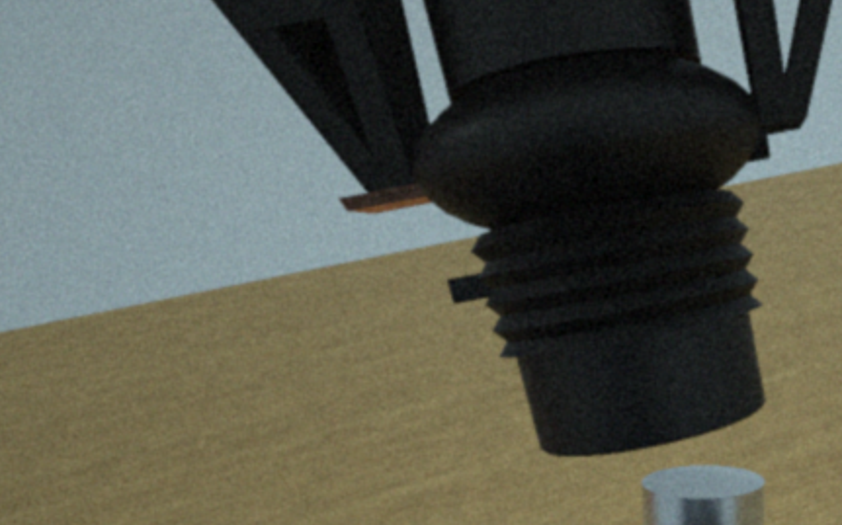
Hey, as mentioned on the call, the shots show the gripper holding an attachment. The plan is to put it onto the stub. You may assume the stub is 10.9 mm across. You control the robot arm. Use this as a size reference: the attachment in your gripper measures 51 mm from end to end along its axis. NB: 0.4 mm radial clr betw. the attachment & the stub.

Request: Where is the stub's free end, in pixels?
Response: x=703, y=480
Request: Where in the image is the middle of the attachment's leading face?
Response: x=654, y=424
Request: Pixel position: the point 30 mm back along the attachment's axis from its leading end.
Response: x=570, y=48
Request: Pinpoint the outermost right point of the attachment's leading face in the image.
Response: x=765, y=401
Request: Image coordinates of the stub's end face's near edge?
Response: x=705, y=498
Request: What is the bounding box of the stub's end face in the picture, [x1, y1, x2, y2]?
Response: [641, 465, 764, 498]
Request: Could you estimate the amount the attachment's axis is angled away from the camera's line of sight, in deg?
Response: 80°
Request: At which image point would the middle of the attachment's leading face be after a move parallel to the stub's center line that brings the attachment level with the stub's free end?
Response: x=656, y=480
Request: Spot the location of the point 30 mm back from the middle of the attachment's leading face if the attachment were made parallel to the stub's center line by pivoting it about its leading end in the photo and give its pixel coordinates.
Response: x=645, y=42
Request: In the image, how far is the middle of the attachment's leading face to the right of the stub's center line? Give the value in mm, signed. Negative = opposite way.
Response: -4
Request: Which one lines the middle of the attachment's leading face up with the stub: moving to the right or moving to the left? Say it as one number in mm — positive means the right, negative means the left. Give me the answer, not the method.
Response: 4
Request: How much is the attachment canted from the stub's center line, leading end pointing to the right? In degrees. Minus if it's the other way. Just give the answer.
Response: 11
